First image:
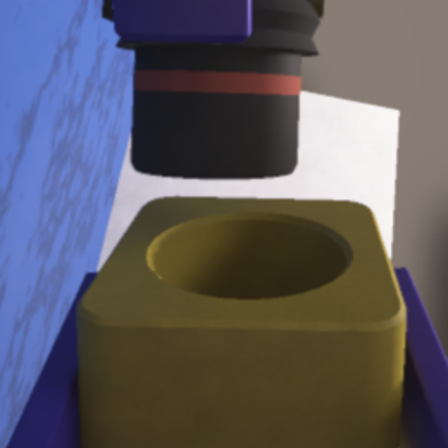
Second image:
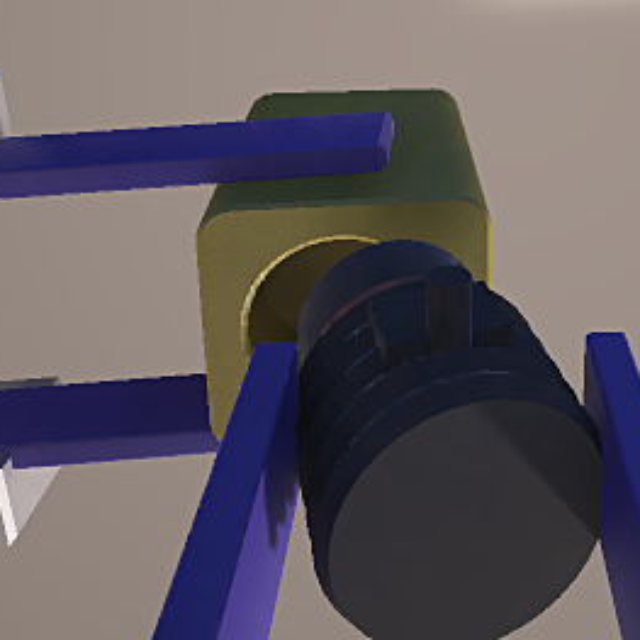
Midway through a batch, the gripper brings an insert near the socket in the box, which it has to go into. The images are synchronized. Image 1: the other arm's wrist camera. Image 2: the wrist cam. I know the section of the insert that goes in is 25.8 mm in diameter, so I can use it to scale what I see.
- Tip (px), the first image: [214, 169]
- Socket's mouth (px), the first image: [250, 249]
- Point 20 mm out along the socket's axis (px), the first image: [252, 116]
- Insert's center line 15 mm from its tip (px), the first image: [218, 73]
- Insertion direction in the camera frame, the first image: [-0.02, 0.99, 0.15]
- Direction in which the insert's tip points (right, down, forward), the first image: [-0.03, 1.00, -0.04]
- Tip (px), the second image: [390, 320]
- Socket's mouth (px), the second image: [342, 327]
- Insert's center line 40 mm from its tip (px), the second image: [471, 521]
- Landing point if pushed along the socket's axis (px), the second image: [389, 287]
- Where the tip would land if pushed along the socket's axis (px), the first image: [214, 229]

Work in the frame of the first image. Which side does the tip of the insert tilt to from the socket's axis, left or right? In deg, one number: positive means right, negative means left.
-1

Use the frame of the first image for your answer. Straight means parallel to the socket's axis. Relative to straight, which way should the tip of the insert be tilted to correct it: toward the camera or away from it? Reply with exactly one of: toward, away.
away

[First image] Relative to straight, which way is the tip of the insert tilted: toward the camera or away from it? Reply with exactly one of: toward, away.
toward

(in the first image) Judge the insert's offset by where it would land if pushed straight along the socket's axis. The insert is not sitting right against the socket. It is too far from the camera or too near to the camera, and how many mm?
Too far from the camera, by 7.7 mm.

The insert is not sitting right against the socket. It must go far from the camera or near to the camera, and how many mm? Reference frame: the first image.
Near to the camera, by 7.7 mm.
